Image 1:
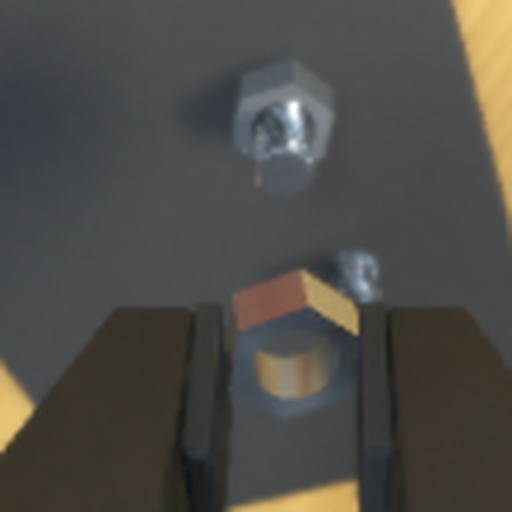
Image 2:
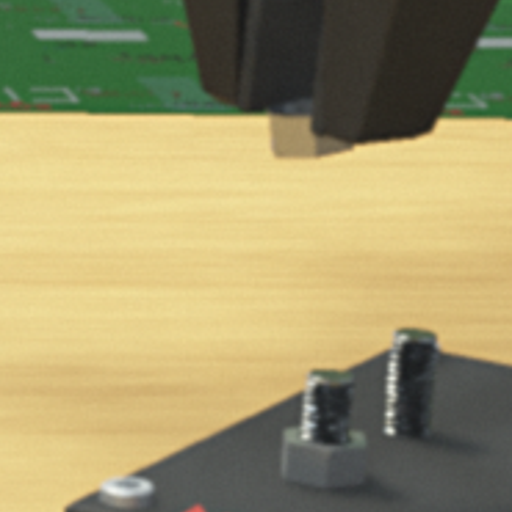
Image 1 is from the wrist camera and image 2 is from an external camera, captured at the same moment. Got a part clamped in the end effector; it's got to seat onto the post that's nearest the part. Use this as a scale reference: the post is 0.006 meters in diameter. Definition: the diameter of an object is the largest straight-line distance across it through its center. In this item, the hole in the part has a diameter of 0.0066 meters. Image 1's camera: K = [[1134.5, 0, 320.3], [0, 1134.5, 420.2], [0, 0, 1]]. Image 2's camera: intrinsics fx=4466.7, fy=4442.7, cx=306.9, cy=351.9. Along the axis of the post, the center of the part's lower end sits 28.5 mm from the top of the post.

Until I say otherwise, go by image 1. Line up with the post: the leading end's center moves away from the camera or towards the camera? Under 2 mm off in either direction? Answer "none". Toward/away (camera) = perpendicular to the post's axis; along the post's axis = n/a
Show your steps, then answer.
Image 1: leading end at [287, 325], post at [284, 174]
Image 2: leading end at [312, 149], post at [330, 374]
Let g be the gap along the axis, d the offset away from image 1's camera, and s the offset to the right in image 1
s ≈ 0.1 mm
In image 1 it looks 11.7 mm out along the axis: 0.58 g + 0.81 d = 11.7
In image 2 it looks 26.4 mm out along the axis: 0.96 g + 0.19 d + 0.18 s = 26.4
Solving: g = 28.7 mm, d = -6.1 mm
Answer: Away
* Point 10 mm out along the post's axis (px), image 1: [285, 237]
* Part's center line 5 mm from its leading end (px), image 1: [295, 364]
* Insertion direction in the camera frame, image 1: [-0.03, -0.74, 0.67]
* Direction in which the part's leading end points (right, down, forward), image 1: [-0.15, -0.66, 0.74]
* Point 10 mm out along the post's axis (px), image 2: [336, 294]
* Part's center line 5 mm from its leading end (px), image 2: [309, 108]
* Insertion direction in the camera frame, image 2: [-0.07, 0.96, 0.26]
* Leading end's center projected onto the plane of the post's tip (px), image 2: [294, 381]
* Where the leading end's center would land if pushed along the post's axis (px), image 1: [284, 123]
